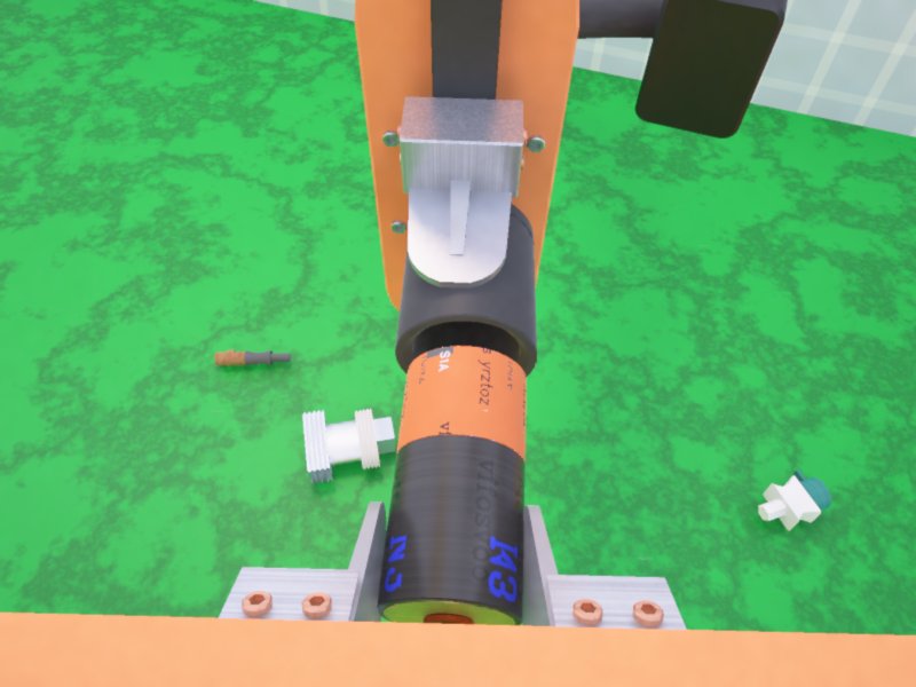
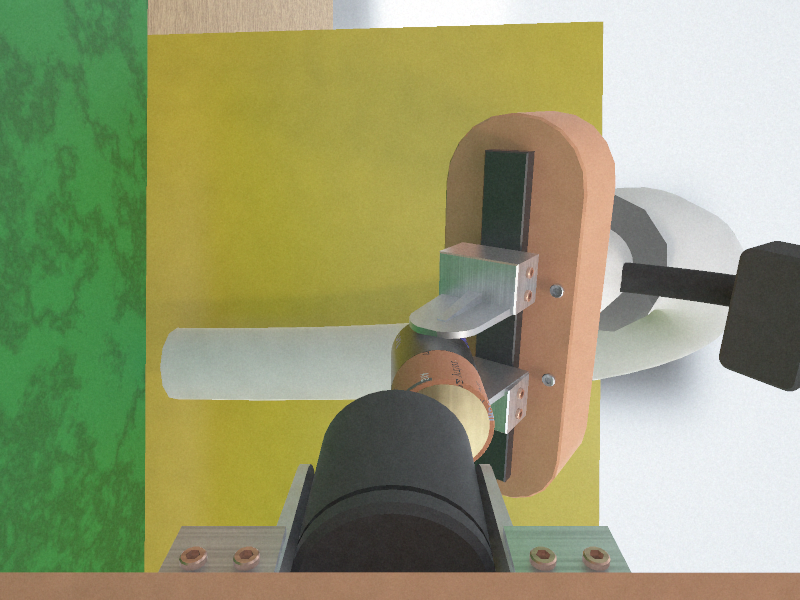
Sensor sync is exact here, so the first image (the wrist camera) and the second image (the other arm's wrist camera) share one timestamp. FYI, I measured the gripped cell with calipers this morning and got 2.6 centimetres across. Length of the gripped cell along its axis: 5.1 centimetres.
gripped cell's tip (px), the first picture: (466, 378)
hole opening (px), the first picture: (465, 358)
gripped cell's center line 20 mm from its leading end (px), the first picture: (460, 462)
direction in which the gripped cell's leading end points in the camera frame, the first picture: [0.07, -0.82, 0.56]
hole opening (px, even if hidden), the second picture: (396, 457)
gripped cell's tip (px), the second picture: (442, 427)
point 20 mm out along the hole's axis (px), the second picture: (397, 414)
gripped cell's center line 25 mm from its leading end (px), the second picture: (435, 385)
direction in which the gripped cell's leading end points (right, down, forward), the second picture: [0.01, 0.28, -0.96]
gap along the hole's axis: 12.9 mm
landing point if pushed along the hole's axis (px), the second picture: (446, 455)
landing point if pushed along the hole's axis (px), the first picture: (468, 330)
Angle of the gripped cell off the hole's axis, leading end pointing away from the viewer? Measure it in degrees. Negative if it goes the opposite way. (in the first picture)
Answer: -1
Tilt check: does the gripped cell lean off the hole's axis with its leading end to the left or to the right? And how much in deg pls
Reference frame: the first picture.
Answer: 2 degrees right
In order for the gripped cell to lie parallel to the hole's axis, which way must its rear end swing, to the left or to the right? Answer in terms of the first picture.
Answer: right
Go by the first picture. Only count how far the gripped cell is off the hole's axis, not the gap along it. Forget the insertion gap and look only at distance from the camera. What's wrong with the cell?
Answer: Too close to the camera.
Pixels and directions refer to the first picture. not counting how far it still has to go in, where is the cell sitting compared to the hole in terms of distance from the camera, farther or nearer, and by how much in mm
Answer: nearer, 11.6 mm
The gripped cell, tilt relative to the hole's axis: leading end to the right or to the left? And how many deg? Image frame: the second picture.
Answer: 1 degree right
